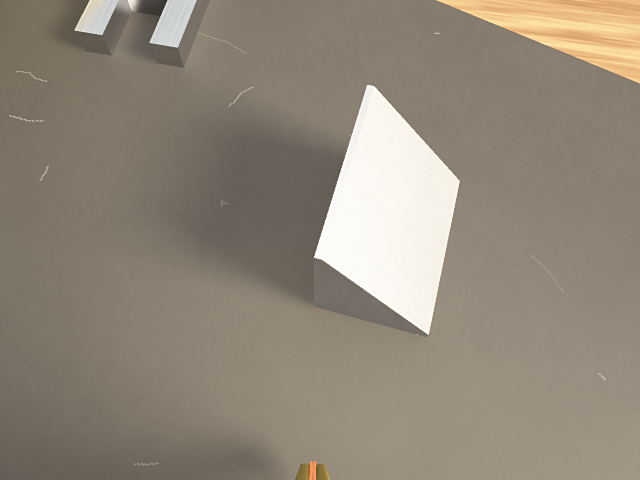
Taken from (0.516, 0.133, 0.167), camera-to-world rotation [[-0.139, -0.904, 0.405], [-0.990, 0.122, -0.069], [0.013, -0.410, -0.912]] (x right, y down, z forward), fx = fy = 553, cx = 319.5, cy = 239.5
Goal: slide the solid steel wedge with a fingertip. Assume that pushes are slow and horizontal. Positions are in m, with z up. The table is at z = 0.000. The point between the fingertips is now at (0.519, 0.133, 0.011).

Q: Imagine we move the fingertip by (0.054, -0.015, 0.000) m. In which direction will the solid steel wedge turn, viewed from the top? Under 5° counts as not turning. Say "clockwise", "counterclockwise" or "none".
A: clockwise

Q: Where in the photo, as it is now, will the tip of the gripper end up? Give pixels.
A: (338, 275)

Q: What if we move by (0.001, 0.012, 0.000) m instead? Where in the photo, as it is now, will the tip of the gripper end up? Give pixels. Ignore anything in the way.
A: (267, 478)
